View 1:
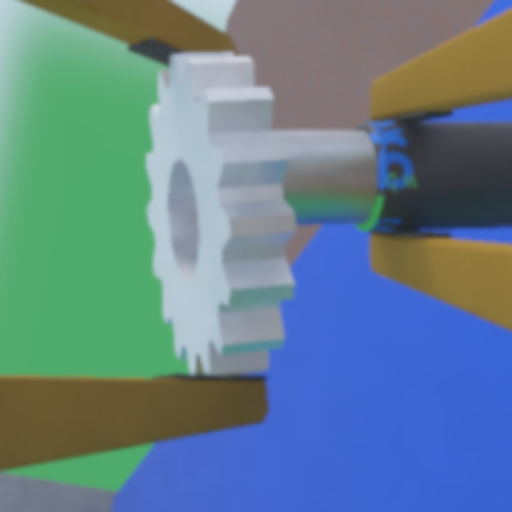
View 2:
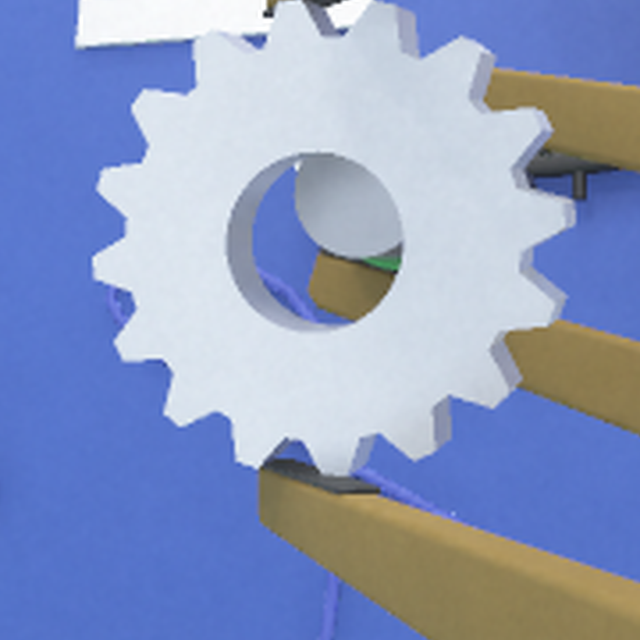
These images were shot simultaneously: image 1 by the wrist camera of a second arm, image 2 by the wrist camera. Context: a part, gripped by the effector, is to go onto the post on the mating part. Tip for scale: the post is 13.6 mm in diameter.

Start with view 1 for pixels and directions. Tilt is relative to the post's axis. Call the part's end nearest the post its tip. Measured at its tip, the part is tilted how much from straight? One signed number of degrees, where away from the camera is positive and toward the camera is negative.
+3°
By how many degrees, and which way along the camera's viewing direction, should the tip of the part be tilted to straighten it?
3° toward the camera
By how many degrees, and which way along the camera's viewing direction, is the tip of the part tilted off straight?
3° away from the camera
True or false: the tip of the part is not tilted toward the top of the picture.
False
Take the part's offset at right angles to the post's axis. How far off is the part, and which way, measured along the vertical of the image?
5.3 mm toward the bottom
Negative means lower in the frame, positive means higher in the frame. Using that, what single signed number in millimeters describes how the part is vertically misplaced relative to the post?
-5.3 mm
